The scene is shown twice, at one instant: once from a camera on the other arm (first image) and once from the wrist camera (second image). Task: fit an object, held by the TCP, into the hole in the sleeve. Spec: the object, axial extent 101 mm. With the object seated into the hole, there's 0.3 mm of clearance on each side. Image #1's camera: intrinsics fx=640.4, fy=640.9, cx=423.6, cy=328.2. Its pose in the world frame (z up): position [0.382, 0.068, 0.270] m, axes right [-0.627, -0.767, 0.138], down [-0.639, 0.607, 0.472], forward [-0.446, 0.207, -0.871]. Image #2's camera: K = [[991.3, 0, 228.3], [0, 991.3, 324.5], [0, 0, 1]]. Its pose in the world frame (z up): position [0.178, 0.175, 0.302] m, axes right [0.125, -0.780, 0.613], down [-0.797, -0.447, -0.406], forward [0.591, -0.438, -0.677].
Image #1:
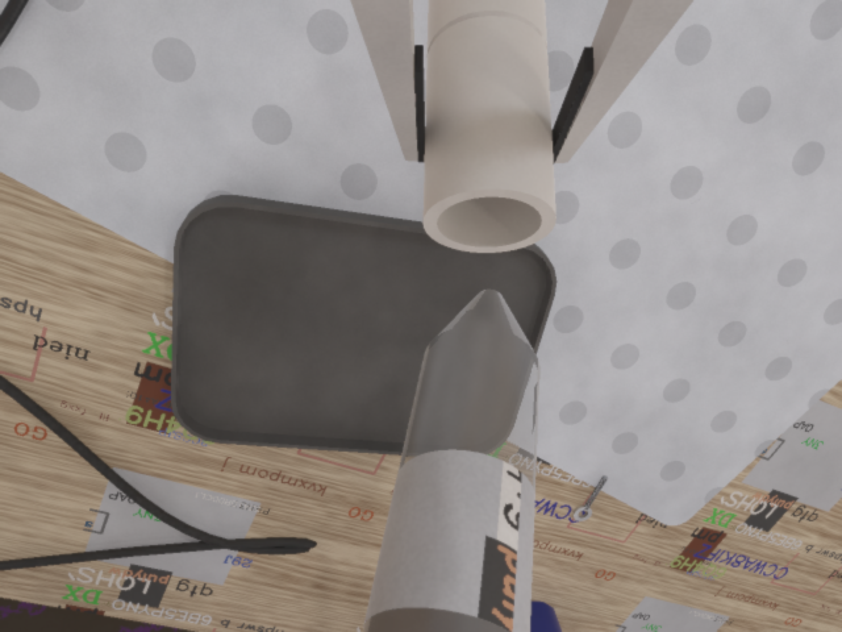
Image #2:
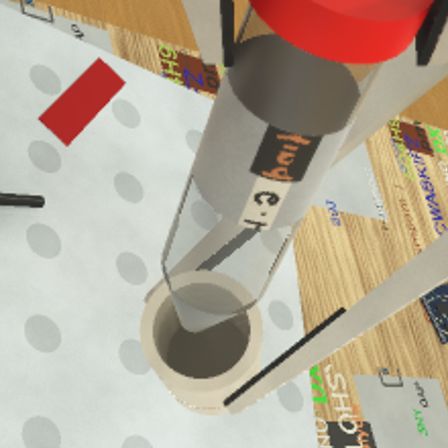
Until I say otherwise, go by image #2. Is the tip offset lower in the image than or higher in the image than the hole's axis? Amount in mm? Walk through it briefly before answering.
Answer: Tip at (192, 321), hole at (201, 330)
Gap along the axis ≈ 18.2 mm
Pushed straight in, it lands at (196, 334)
Its miss has a component of 4.1 px toward the bottom of the picture
Scale that way ≈ 3.98 px/mm
Offset = 4.1 / 3.98 = 1.0 mm
Final answer: 1.0 mm lower
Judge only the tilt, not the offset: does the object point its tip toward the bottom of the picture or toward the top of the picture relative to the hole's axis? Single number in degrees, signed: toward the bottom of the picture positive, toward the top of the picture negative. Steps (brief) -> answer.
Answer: Tip at (192, 321)
50 mm back along its center line: (253, 180)
If it were straight, that would be at (177, 272)
The difference has a component of 100.7 px toward the top of the picture
At about 5.24 px/mm, that's 100.7 / 5.24 = 19.2 mm
Its rear end leans asin(19.2 / 50) = 23° that way, so its tip points toward the bottom of the picture
Final answer: 23
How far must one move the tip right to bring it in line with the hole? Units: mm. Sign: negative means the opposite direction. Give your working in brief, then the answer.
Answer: Tip at (192, 321), hole at (201, 330)
Gap along the axis ≈ 18.2 mm
Pushed straight in, it lands at (196, 334)
Its miss has a component of 4.7 px left
Scale that way ≈ 4.03 px/mm
Offset = 4.7 / 4.03 = 1.2 mm
Final answer: 1.2
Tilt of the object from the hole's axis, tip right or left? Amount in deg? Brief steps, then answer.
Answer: Tip at (192, 321)
50 mm back along its center line: (253, 180)
If it were straight, that would be at (177, 272)
The difference has a component of 74.2 px right
At about 5.41 px/mm, that's 74.2 / 5.41 = 13.7 mm
Its rear end leans asin(13.7 / 50) = 16° that way, so its tip points left
Final answer: 16 degrees left
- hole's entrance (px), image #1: (489, 223)
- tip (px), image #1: (489, 299)
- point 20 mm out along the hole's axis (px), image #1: (490, 304)
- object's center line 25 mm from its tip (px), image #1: (479, 381)
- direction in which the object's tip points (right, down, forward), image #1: [0.16, -0.68, 0.71]
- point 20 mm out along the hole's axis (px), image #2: (197, 315)
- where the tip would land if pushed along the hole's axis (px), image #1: (488, 227)
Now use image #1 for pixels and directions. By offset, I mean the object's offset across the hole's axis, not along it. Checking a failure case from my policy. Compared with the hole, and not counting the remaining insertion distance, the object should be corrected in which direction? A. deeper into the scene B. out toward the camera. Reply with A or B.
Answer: B
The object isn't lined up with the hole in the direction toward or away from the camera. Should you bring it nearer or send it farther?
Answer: Nearer
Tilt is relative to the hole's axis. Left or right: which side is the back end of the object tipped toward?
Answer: Left
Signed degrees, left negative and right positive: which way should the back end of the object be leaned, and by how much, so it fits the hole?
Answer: +5°
